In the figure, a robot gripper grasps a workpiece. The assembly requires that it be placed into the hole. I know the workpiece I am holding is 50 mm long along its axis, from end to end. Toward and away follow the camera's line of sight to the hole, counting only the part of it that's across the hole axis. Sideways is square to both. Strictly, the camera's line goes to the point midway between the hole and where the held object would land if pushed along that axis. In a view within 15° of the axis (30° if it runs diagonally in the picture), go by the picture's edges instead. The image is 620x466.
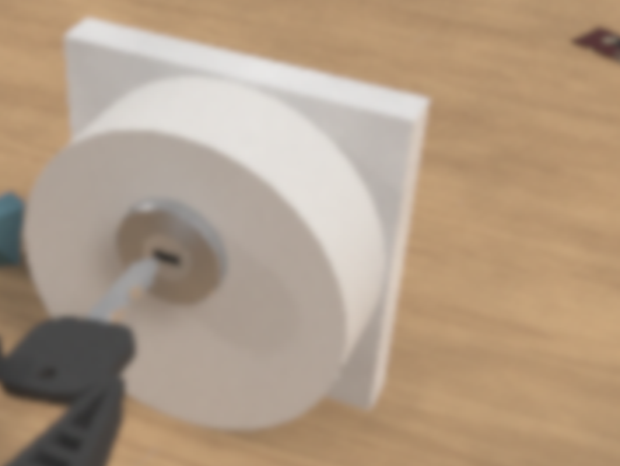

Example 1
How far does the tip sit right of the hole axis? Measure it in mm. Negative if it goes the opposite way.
-1.5
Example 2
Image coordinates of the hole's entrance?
(166, 257)
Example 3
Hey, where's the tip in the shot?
(152, 264)
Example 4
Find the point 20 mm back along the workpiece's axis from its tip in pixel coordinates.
(109, 312)
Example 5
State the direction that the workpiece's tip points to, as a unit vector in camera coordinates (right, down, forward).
[0.40, -0.56, 0.72]
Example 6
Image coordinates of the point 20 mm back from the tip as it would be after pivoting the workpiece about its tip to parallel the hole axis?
(109, 314)
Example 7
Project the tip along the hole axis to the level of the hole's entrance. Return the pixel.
(166, 247)
